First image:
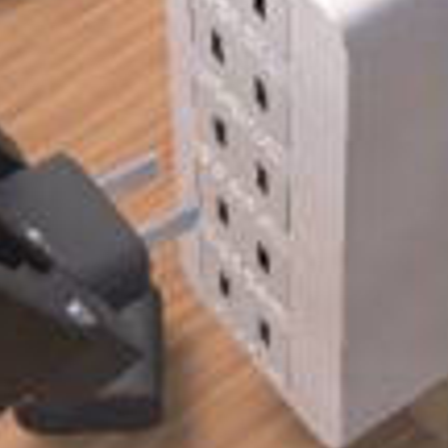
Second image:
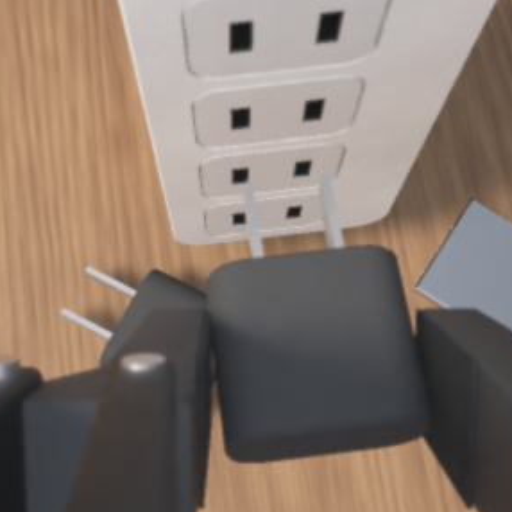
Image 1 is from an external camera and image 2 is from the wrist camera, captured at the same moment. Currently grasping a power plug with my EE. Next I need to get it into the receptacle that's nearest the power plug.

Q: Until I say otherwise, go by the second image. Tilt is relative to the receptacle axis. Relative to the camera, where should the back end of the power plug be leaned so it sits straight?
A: Away from the camera
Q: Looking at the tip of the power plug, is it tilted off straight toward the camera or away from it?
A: Away
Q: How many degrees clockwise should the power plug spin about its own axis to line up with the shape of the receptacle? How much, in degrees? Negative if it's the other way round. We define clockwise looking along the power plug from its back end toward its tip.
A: 0
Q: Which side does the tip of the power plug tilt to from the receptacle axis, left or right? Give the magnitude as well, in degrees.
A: Left, 1°
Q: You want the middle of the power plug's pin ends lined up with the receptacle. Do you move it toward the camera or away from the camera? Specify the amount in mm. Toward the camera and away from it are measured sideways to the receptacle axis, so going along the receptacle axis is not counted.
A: Away, 1 mm
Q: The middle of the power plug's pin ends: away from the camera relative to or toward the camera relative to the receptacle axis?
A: Toward
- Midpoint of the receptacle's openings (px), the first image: (240, 155)
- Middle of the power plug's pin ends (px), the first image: (176, 188)
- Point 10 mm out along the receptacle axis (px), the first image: (195, 183)
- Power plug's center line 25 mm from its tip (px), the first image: (61, 244)
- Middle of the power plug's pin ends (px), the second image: (285, 186)
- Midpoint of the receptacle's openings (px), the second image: (277, 114)
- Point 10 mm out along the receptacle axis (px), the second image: (285, 168)
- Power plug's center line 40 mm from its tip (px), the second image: (325, 420)
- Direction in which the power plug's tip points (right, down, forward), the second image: [-0.12, -0.89, 0.43]
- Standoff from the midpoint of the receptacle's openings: 14 mm
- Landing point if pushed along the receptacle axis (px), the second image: (274, 111)
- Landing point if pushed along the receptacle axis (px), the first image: (239, 149)
